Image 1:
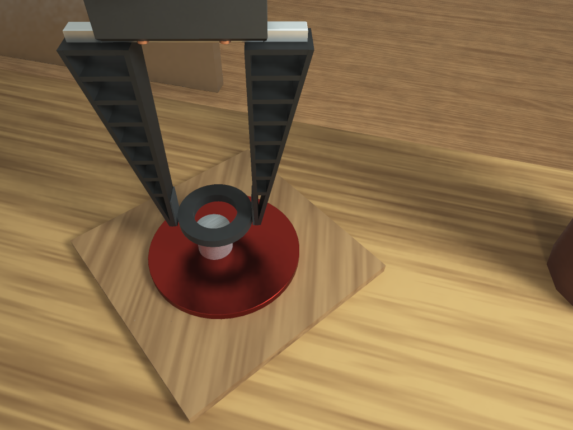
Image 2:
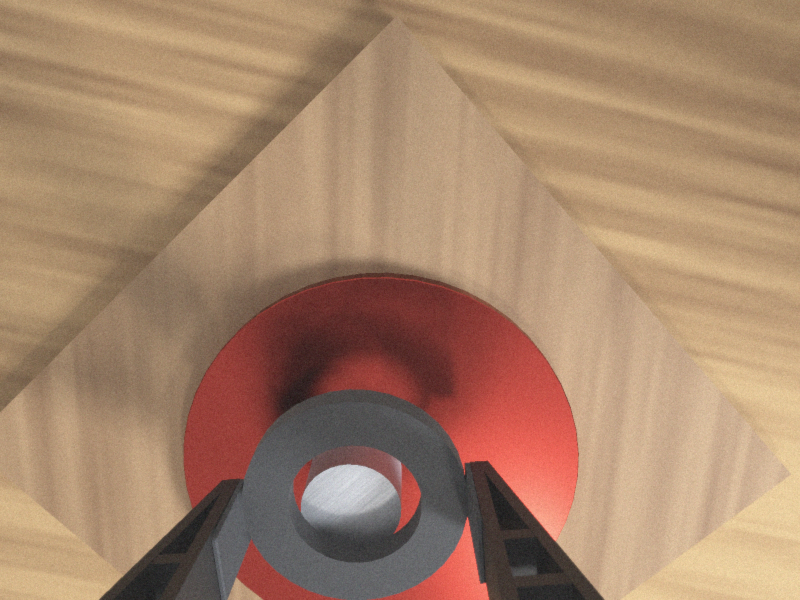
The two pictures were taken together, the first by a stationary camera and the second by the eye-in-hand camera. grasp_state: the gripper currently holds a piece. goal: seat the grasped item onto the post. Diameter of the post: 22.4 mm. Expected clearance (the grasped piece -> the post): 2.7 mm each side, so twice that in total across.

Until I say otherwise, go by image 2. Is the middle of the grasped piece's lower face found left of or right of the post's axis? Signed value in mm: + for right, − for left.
0.8
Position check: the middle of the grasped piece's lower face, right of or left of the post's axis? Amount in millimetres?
right, 0.8 mm
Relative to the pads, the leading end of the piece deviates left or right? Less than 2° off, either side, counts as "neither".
neither
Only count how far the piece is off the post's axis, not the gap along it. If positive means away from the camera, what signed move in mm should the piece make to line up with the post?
+6.8 mm
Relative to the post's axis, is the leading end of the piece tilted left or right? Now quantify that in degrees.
0°
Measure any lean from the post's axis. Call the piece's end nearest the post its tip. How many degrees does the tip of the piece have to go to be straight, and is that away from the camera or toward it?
2°, away from the camera
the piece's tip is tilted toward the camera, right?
yes
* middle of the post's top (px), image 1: (212, 227)
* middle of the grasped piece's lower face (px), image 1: (216, 217)
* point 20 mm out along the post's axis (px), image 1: (209, 206)
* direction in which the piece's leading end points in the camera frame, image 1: [-0.01, 0.64, 0.77]
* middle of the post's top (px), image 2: (350, 510)
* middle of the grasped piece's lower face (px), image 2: (357, 488)
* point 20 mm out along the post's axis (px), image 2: (343, 568)
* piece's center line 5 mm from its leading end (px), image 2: (355, 501)
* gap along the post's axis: 2.0 mm
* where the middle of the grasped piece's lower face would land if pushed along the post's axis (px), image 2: (357, 483)
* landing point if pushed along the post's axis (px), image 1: (216, 219)
